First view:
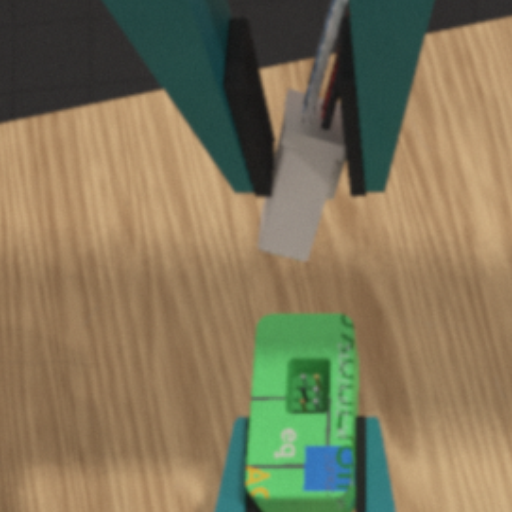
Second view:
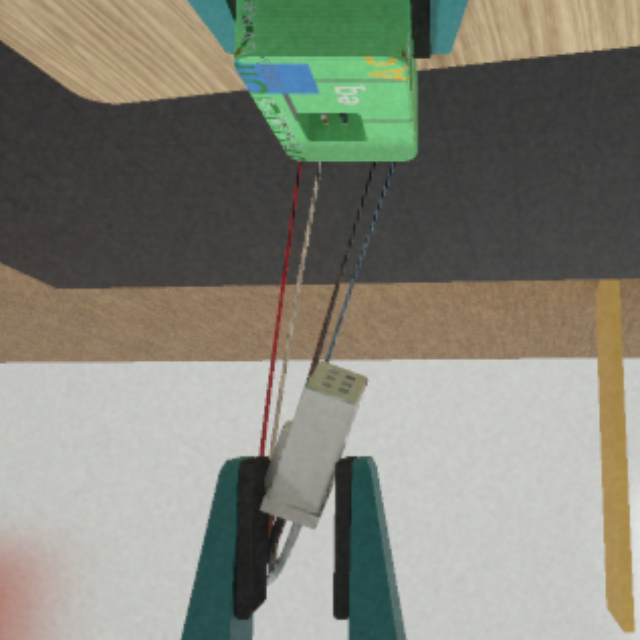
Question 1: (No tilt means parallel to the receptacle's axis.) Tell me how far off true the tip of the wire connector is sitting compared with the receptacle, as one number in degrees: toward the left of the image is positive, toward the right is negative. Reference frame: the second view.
-16°
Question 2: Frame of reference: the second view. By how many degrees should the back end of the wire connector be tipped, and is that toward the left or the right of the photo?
16°, toward the right.
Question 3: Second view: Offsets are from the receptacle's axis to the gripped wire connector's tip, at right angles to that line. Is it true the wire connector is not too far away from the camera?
No
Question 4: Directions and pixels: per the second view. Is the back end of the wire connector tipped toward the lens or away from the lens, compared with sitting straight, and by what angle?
Away from the lens, 26°
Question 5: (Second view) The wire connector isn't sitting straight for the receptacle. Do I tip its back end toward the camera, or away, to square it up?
Toward
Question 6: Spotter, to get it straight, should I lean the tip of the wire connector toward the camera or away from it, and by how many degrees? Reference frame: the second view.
Away from the camera, 26°
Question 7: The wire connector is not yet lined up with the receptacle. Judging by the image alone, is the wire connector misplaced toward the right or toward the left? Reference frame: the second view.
Toward the right
